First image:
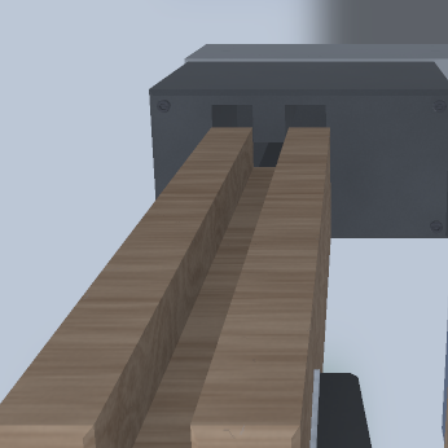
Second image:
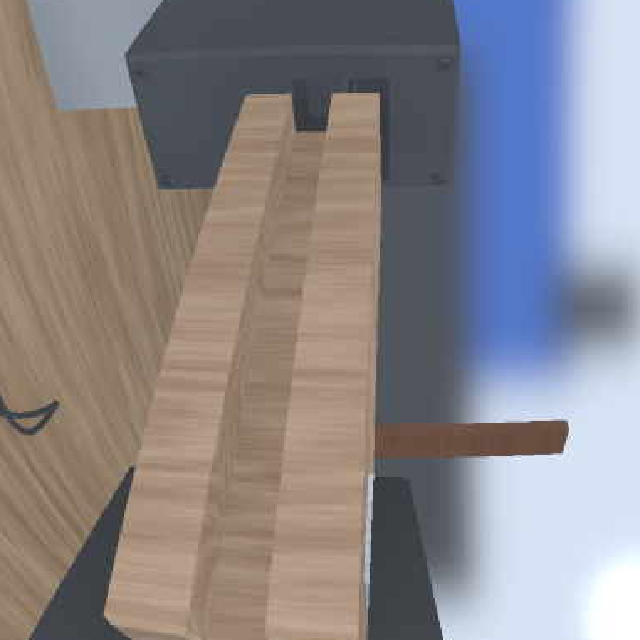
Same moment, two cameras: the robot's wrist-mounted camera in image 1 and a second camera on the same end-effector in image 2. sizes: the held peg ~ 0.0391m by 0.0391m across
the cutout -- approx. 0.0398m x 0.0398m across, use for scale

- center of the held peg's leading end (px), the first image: [272, 183]
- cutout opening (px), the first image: [270, 159]
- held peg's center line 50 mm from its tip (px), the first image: [252, 245]
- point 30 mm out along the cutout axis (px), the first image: [259, 188]
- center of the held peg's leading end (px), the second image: [316, 146]
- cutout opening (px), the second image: [328, 132]
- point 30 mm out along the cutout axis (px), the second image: [320, 189]
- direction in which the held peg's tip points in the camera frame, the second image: [0.00, -0.66, 0.75]
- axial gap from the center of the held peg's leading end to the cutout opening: 14 mm
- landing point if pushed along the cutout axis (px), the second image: [321, 121]
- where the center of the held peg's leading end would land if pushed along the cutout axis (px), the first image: [276, 170]

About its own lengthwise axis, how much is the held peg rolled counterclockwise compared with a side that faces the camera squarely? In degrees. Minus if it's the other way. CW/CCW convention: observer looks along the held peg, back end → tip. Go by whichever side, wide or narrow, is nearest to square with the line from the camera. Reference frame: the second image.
+12

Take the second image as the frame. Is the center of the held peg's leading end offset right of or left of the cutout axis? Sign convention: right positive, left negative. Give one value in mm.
-3

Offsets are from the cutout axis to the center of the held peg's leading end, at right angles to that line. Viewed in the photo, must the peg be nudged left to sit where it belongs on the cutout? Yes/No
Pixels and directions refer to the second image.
No

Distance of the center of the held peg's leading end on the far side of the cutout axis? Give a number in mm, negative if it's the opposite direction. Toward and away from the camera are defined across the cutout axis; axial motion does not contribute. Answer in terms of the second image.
-4

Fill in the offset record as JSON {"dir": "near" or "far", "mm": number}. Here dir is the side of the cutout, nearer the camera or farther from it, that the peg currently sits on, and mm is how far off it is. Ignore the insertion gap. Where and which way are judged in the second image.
{"dir": "near", "mm": 4}

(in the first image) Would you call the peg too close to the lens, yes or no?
No
